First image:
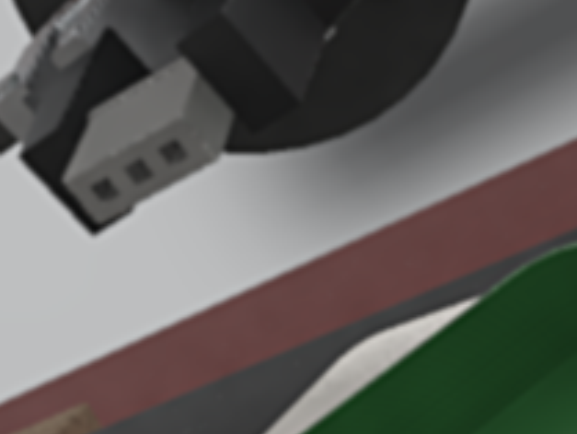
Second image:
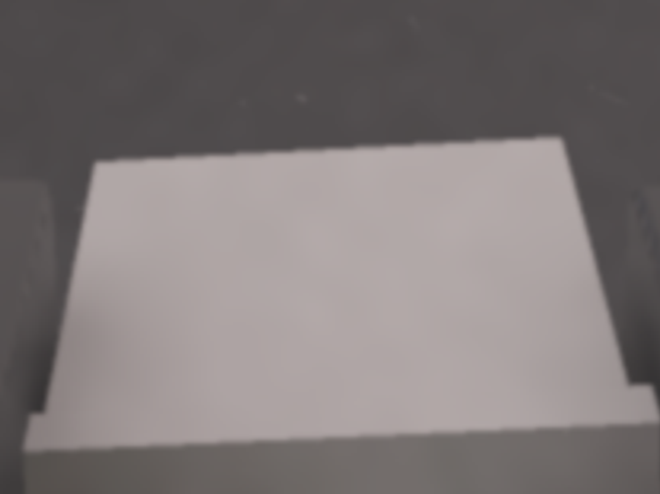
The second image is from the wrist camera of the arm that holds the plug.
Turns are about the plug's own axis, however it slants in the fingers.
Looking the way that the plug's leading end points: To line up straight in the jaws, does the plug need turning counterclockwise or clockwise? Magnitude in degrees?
clockwise, 4°
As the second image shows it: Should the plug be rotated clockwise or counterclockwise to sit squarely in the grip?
clockwise
